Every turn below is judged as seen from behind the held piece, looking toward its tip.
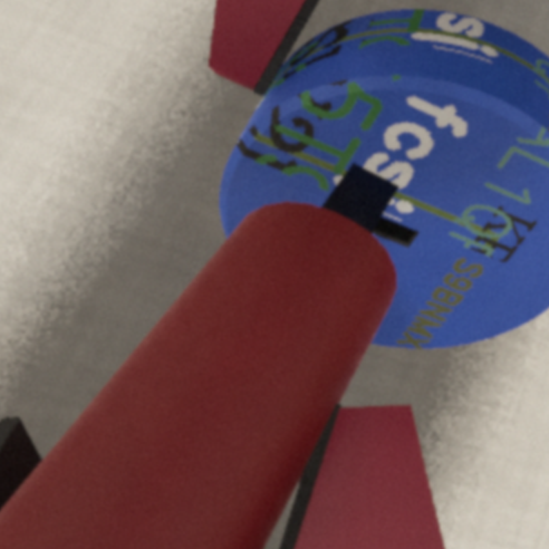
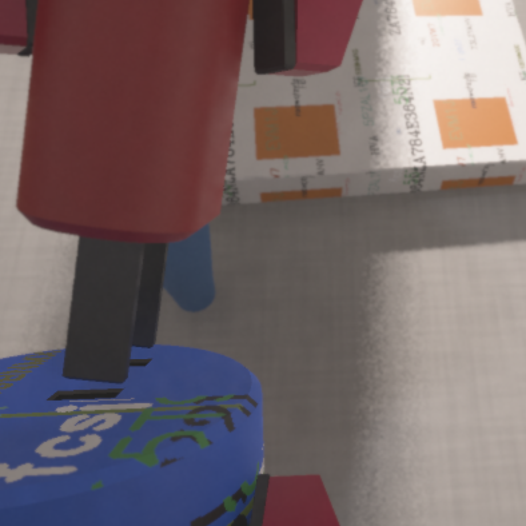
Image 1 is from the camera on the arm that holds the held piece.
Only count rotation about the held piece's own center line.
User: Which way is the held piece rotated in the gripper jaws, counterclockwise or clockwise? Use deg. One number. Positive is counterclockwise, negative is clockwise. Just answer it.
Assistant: -30
